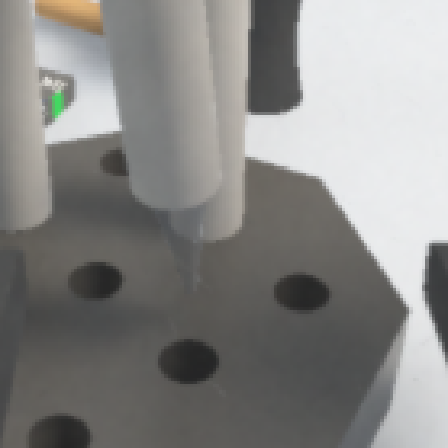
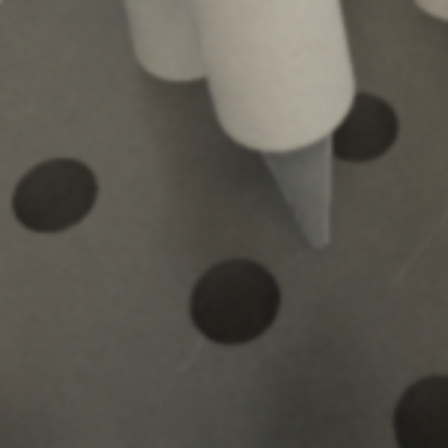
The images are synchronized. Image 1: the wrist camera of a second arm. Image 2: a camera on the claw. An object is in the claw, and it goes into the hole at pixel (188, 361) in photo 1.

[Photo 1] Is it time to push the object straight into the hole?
No. Swing the object's rear end 5.1 deg to the right and 4.1 deg away from the viewer, pivoting on its lower end. Move the object 0.5 mm to the left and 11.9 mm toward the viewer. Then guide it straight in.
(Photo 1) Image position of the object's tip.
[190, 289]
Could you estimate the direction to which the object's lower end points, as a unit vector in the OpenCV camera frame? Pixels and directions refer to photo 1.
[0.10, 0.69, 0.72]
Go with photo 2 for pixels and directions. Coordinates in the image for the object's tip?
[319, 241]
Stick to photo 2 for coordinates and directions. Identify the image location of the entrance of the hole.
[234, 300]
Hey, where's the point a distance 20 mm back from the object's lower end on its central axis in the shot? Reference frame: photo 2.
[296, 142]
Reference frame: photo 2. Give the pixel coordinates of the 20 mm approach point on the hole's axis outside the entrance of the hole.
[221, 215]
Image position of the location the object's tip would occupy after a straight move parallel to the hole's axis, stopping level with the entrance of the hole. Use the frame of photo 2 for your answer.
[322, 275]
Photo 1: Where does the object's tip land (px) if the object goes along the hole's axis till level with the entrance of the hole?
[190, 319]
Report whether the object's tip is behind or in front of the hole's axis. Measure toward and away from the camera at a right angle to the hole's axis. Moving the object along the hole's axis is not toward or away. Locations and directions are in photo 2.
Behind
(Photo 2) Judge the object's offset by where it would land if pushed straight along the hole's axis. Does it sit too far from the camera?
Yes.
